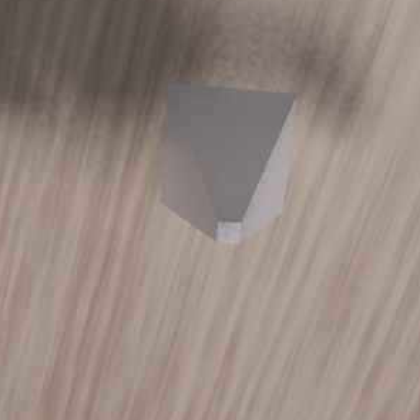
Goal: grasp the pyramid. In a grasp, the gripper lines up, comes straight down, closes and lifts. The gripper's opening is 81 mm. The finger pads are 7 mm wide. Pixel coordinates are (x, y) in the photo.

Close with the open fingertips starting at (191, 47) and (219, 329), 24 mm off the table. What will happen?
It's held firmly, and lifts cleanly.
